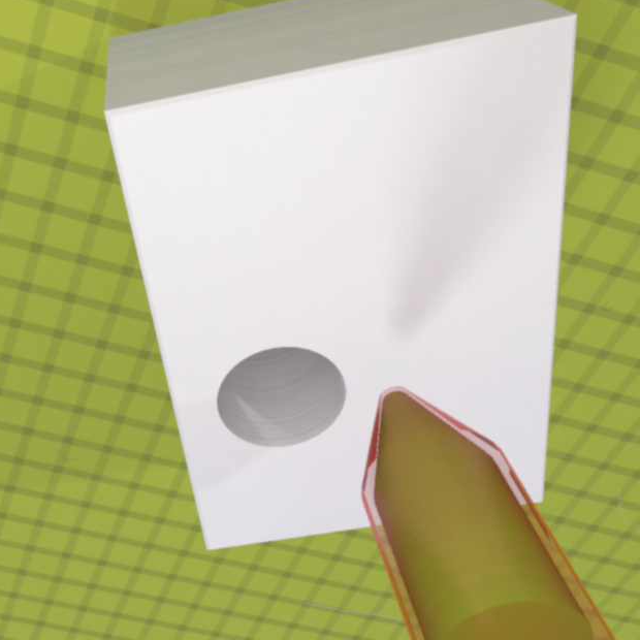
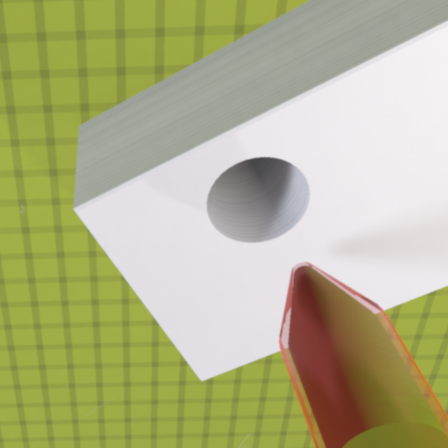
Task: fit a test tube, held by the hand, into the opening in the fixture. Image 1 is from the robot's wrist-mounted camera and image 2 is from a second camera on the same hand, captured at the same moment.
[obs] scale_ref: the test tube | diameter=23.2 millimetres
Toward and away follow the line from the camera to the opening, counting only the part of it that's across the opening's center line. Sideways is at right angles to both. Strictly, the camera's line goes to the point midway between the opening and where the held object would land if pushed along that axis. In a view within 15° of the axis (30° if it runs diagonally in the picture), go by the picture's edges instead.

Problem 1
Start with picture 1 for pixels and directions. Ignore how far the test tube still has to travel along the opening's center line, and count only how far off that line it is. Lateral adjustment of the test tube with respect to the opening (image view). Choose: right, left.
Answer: Left
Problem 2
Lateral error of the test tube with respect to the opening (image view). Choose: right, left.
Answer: Right
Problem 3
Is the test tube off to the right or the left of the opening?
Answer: It's off to the right.
